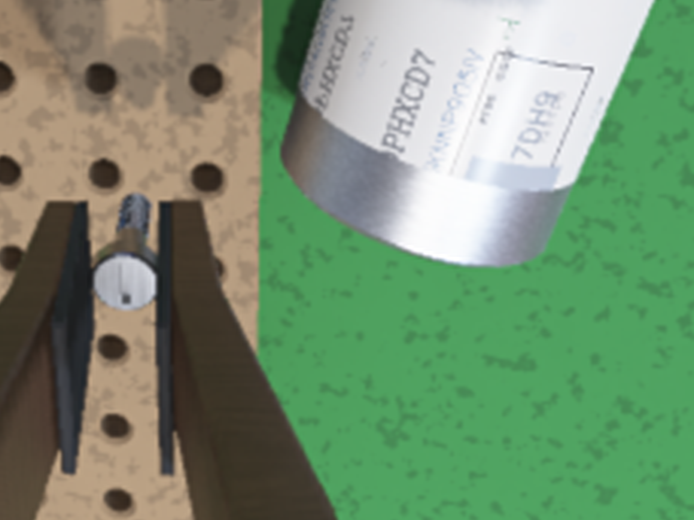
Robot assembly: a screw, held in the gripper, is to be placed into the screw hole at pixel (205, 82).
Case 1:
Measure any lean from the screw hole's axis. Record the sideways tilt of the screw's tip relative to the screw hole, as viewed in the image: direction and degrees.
Left, 3°
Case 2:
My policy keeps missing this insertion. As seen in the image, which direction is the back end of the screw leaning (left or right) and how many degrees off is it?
Right, 3 degrees
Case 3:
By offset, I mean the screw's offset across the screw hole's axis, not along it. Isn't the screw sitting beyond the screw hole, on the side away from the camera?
Yes
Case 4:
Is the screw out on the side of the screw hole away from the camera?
Yes
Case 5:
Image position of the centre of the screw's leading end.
x=136, y=205
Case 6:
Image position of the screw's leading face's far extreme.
x=133, y=218
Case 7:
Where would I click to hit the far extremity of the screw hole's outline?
x=202, y=98
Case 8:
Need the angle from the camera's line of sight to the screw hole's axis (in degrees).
21
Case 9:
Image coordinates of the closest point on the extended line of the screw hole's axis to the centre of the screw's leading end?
x=197, y=139
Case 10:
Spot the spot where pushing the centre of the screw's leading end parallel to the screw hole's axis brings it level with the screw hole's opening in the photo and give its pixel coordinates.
x=152, y=141
